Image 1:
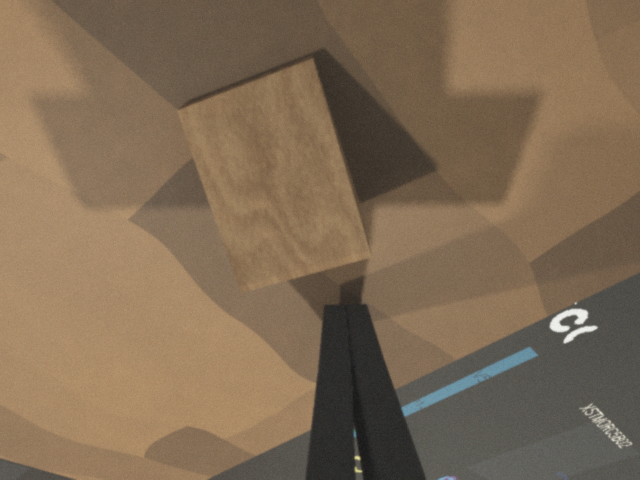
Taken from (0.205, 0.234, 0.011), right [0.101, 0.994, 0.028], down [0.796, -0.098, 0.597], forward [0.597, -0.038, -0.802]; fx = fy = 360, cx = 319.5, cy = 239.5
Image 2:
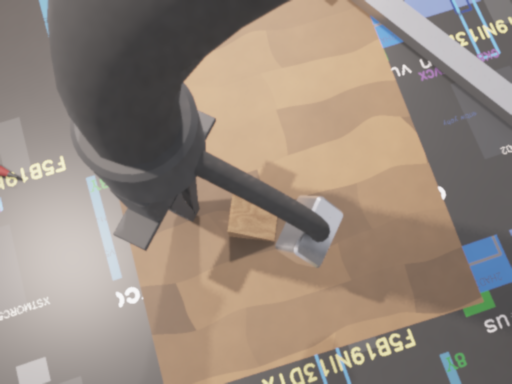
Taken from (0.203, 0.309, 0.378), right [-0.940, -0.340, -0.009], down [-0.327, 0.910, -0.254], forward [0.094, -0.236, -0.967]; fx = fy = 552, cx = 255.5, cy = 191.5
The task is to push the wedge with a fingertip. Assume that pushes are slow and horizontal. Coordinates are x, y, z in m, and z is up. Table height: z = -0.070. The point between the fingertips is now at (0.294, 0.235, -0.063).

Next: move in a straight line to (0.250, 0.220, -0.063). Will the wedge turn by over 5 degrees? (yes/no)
yes

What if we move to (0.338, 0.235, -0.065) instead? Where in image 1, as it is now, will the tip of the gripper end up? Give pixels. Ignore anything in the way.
(350, 393)
